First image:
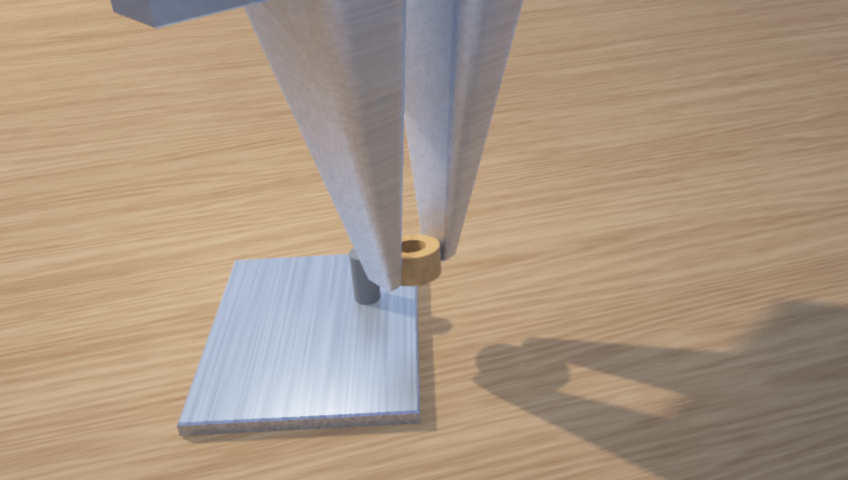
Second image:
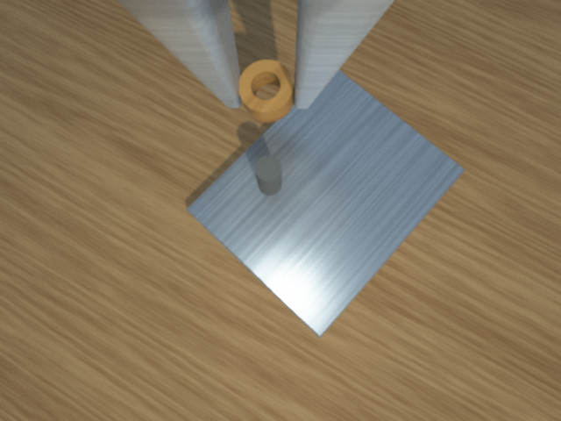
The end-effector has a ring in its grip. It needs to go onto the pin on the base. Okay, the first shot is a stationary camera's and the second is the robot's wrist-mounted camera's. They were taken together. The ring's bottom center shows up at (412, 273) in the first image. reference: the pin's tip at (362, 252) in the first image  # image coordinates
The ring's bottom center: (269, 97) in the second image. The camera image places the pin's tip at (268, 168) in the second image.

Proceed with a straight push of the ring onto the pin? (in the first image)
Not yet. Swing the ring's tail end 8.0° toward the viewer, pivoting on its bottom. Move the ring 0.015 m to the left and 0.019 m away from the viewer. Then slide it straight on.
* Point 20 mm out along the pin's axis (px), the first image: (356, 198)
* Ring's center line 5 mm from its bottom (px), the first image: (411, 258)
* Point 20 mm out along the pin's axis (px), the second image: (265, 143)
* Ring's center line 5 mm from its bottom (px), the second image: (267, 91)
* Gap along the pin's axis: 0.003 m
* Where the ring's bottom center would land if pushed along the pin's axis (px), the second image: (269, 101)
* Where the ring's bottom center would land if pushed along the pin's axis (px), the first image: (413, 281)
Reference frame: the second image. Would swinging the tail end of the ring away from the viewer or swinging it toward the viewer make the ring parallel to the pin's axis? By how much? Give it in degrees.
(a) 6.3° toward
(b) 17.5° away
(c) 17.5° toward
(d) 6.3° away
d
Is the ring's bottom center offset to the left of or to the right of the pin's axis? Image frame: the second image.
Right
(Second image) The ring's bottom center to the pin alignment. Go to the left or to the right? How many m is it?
0.002 m left
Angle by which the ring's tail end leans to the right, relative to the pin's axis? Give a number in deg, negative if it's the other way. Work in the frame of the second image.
-5.1
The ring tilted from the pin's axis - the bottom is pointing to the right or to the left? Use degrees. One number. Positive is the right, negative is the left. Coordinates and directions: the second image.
5.1
